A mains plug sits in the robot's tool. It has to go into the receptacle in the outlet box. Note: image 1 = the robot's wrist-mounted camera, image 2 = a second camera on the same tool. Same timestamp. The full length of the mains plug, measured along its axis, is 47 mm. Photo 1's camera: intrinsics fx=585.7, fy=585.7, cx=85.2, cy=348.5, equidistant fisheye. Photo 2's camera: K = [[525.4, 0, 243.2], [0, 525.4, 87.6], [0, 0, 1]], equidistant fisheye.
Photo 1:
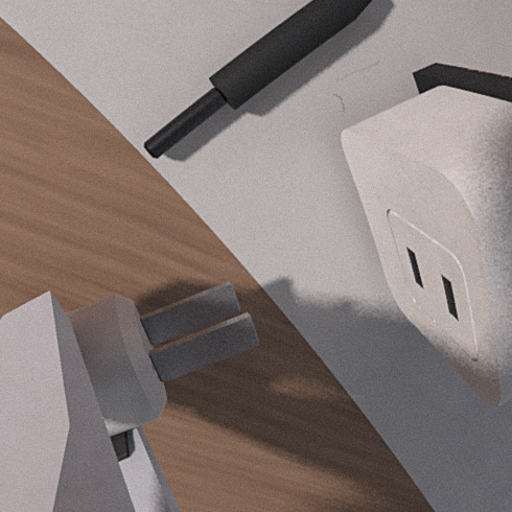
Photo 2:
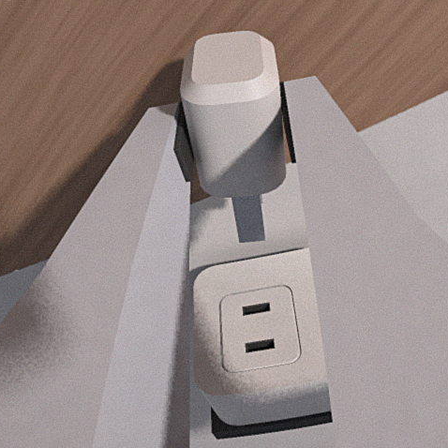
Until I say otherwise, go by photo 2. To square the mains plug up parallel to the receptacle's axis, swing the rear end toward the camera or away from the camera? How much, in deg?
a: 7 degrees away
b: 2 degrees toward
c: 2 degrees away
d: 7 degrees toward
c
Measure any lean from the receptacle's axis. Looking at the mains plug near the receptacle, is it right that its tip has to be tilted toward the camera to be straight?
Yes
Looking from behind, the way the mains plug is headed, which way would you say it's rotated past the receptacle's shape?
Clockwise.
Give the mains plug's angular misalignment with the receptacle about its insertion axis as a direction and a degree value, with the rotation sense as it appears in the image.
clockwise 2 deg
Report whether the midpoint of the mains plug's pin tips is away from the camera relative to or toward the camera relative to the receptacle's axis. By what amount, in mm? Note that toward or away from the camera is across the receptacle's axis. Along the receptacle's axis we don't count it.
9 mm away
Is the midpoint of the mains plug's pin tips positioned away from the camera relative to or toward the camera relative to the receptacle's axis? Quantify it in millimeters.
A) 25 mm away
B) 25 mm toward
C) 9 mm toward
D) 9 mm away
D
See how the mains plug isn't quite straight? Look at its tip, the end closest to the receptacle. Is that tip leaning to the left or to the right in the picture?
Left
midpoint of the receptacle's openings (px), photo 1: [432, 282]
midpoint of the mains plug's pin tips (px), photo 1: [245, 311]
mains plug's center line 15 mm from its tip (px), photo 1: [169, 341]
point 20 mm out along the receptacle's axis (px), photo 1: [336, 331]
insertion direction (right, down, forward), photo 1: [0.87, -0.43, -0.24]
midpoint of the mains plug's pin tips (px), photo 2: [251, 221]
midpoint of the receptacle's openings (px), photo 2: [258, 326]
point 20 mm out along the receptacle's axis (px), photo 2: [242, 287]
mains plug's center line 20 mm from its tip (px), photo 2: [242, 161]
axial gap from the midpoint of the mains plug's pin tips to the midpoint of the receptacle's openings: 33 mm
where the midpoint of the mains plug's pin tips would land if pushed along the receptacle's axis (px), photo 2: [273, 294]
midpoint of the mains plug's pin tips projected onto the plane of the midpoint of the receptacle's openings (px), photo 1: [398, 234]
